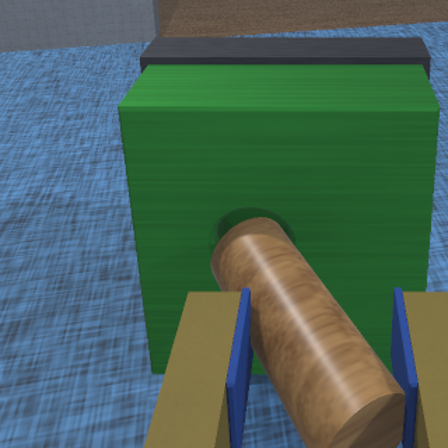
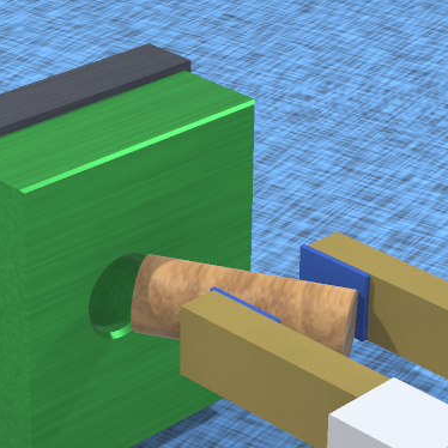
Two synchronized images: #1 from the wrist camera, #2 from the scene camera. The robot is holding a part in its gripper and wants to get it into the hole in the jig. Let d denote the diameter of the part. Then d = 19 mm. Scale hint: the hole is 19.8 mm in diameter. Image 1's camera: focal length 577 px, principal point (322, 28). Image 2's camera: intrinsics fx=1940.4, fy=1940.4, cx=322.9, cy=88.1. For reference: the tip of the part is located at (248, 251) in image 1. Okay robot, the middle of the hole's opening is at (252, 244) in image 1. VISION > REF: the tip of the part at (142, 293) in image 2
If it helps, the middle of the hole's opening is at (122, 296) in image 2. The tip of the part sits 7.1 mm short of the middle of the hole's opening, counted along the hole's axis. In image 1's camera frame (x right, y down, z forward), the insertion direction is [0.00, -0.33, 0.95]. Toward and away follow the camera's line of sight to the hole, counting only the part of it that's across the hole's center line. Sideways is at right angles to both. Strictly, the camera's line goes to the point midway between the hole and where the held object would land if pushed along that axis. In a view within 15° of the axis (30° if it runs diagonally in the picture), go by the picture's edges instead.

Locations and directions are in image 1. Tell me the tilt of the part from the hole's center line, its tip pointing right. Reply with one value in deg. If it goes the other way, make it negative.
-30
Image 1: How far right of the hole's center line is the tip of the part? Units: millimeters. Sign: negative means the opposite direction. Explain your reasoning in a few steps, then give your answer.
Tip at (248, 251), hole at (252, 244)
Gap along the axis ≈ 7.1 mm
Pushed straight in, it lands at (251, 232)
Its miss has a component of 2.6 px left
Scale that way ≈ 3.94 px/mm
Offset = 2.6 / 3.94 = 0.7 mm
Final answer: -0.7
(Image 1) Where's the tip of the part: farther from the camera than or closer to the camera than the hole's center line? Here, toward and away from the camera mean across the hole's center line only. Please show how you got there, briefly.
Image 1: tip at (248, 251), hole at (252, 244)
Image 2: tip at (142, 293), hole at (122, 296)
Let g be the gap along the axis, d the offset away from image 1's camera, and s the offset to the right in image 1
s ≈ -0.7 mm
In image 1 it looks 1.8 mm out along the axis: 0.64 g + 0.77 d = 1.8
In image 2 it looks -2.8 mm across the axis (down is positive): 0.87 d - 0.5 s = -2.8
Solving: g = 7.2 mm, d = -3.6 mm
Final answer: closer
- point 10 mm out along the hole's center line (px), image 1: (247, 272)
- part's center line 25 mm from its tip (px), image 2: (243, 310)
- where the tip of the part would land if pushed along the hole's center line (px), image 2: (122, 282)
